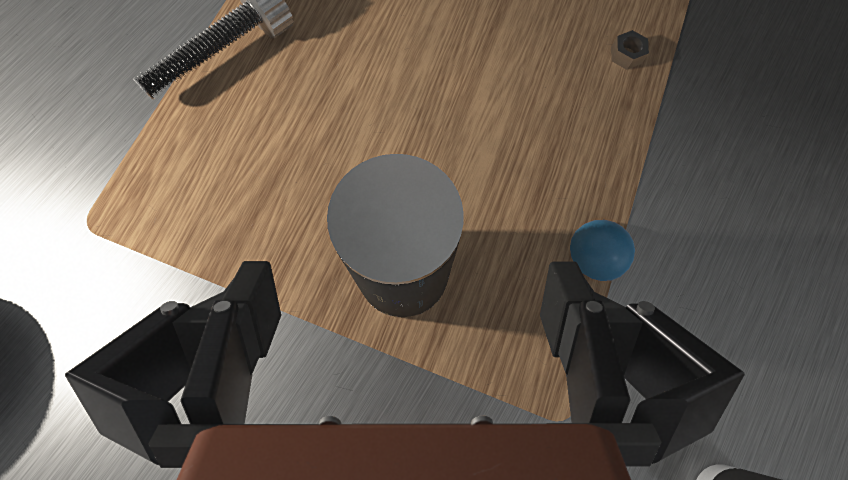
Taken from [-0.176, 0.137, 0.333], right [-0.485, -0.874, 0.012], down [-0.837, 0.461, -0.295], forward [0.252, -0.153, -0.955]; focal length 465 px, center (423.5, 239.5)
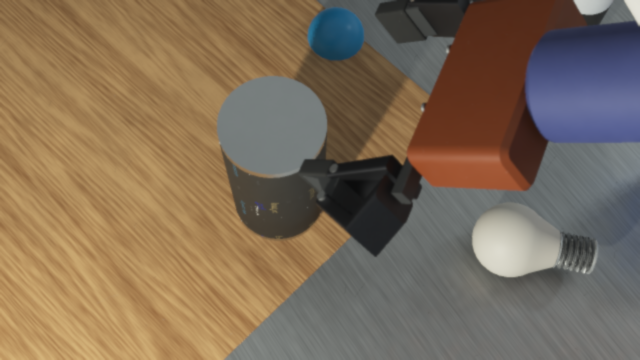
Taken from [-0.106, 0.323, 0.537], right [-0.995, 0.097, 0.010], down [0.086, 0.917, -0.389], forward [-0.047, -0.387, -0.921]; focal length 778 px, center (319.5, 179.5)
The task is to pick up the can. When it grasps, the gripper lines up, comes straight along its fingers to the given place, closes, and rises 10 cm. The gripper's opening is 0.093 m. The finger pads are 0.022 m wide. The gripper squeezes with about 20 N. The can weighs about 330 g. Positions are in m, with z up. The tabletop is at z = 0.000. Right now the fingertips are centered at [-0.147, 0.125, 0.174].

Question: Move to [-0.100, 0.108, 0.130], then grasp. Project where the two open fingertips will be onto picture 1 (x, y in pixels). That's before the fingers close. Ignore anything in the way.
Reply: [295, 202] and [494, 202]

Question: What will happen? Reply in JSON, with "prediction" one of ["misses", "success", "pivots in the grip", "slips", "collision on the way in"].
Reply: {"prediction": "slips"}

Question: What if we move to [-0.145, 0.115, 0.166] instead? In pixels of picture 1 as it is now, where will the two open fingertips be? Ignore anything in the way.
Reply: [305, 274] and [557, 275]

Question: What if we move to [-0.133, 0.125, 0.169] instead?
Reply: [264, 257] and [518, 258]

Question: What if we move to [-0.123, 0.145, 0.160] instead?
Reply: [211, 267] and [456, 267]

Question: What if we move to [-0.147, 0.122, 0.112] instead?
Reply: [320, 311] and [516, 311]

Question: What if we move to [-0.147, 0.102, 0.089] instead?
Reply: [362, 300] and [538, 300]

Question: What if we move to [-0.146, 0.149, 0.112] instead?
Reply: [266, 337] and [465, 337]

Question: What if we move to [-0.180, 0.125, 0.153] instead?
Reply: [328, 375] and [577, 375]

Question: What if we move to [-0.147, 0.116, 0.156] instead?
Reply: [311, 287] and [552, 287]
